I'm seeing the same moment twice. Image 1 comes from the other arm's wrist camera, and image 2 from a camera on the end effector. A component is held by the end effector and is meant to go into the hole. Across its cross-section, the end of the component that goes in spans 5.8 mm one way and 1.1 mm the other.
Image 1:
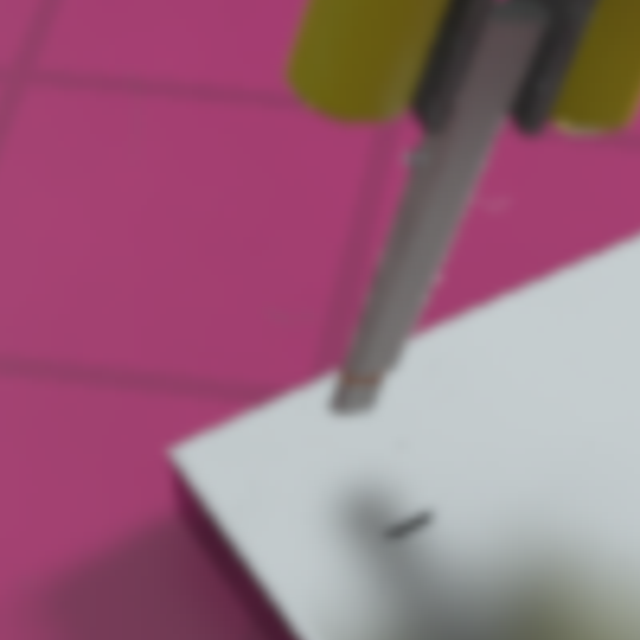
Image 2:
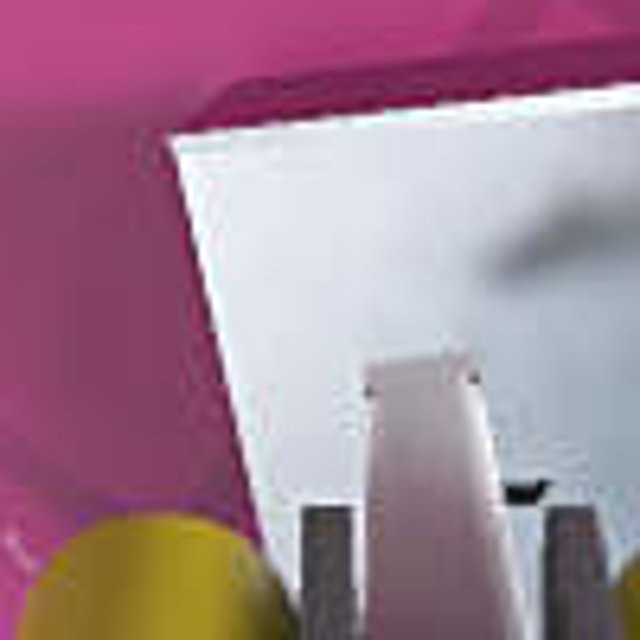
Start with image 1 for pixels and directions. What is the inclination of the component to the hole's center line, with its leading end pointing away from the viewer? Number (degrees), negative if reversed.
-9

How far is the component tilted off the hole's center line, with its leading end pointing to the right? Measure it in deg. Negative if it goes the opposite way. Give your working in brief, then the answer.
Leading end at (353,410)
30 mm back along its center line: (444,173)
If it were straight, that would be at (347,197)
The difference has a component of 97.8 px to the right
At about 11.04 px/mm, that's 97.8 / 11.04 = 8.9 mm
Its rear end leans asin(8.9 / 30) = 17° that way, so its leading end points to the left
Answer: -17

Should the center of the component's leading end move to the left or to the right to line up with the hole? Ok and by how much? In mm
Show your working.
Leading end at (353,410), hole at (409,526)
Gap along the axis ≈ 7.3 mm
Pushed straight in, it lands at (354,456)
Its miss has a component of 53.7 px to the left
Scale that way ≈ 9.91 px/mm
Offset = 53.7 / 9.91 = 5.4 mm
Answer: right, 5.4 mm

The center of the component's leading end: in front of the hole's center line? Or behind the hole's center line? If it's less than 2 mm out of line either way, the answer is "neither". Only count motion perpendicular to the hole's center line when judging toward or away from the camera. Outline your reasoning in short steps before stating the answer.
Image 1: leading end at (353,410), hole at (409,526)
Image 2: leading end at (421,366), hole at (501,495)
Let g be the gap along the axis, d the offset away from image 1's camera, and s the offset to the right in image 1
s ≈ -5.4 mm
In image 1 it looks 11.6 mm out along the axis: 0.6 g + 0.8 d + 0.02 s = 11.6
In image 2 it looks -3.1 mm out along the axis: 0.49 g - 0.85 d - 0.18 s = -3.1
Solving: g = 7.4 mm, d = 9.1 mm
Answer: behind
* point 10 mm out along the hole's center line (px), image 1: (409,463)
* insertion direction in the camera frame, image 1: [-0.01, 0.51, 0.86]
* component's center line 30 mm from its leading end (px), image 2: (441,602)
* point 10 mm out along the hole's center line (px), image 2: (448,574)
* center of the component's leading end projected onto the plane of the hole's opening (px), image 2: (462,315)

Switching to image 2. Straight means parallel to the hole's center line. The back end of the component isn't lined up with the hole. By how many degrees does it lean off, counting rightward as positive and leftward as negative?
+19°

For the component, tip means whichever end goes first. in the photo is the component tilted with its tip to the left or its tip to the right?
left
